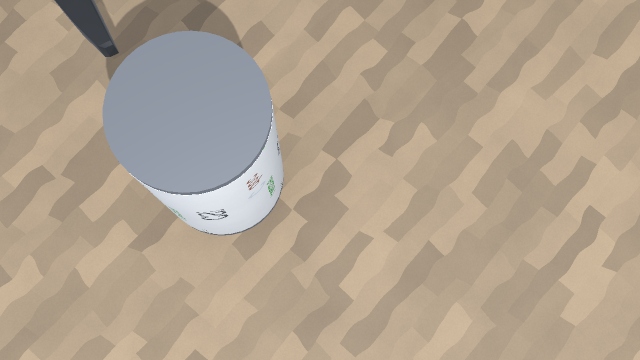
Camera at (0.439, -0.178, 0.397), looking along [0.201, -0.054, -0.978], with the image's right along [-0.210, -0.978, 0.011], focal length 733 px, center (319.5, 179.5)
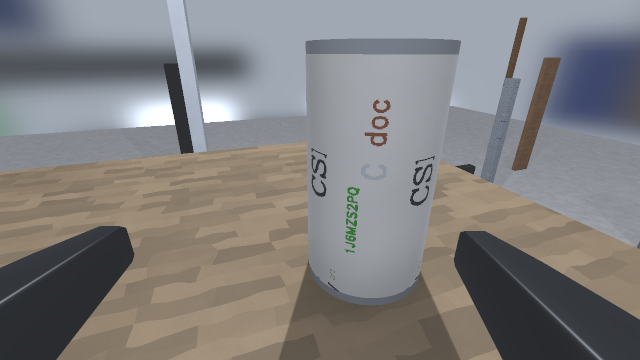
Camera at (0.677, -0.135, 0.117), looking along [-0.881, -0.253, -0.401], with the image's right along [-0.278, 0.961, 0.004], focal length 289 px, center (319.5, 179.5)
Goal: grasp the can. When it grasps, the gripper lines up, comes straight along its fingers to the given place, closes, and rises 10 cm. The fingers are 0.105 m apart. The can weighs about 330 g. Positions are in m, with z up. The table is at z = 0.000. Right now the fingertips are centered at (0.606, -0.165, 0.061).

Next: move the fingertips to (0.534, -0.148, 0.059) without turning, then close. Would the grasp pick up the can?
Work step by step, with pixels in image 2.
Open fingertips: (271, 172) and (470, 174)
Their height above the table: 0.059 m
Way in: clear.
The fingers overlap it by 0.032 m from their tips.
Width at the pads: 0.065 m
Once gripped, the pads press on it head-on.
Weight: about 330 g
Center of mass: (369, 169)
The pads can hold that.
Answer: Yes.

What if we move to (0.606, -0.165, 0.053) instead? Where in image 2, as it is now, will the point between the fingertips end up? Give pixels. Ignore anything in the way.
(291, 264)

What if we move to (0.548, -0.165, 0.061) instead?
(334, 176)
